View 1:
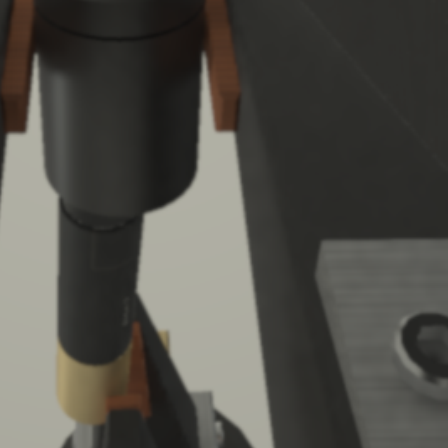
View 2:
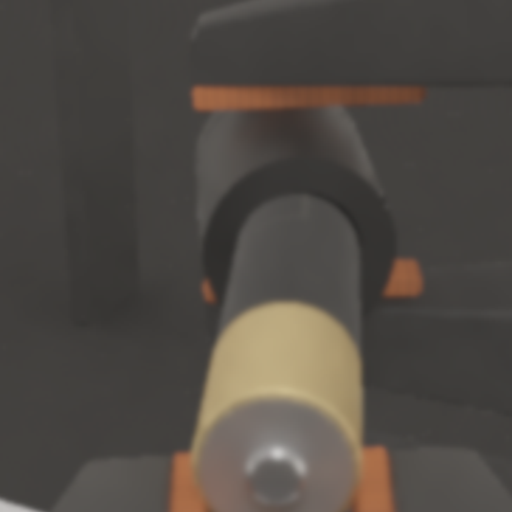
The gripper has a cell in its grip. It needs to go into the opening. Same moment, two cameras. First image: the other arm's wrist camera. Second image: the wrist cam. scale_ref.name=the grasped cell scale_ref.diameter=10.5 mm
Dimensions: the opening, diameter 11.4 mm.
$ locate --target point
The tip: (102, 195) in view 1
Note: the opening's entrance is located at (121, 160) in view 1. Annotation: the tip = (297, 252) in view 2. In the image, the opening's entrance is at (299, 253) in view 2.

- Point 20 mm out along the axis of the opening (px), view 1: (122, 281)
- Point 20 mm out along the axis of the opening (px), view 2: (320, 341)
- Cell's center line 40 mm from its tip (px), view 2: (278, 443)
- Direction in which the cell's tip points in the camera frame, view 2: [0.06, -0.47, 0.88]
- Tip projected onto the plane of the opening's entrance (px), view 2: (292, 229)
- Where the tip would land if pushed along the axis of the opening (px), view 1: (101, 157)
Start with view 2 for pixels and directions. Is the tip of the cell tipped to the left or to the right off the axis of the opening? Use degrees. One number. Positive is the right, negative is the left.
6
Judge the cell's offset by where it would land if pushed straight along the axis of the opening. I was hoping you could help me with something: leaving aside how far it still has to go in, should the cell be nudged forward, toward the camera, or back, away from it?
back
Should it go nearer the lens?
No
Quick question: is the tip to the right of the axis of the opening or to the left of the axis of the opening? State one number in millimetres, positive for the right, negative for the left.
-0.2
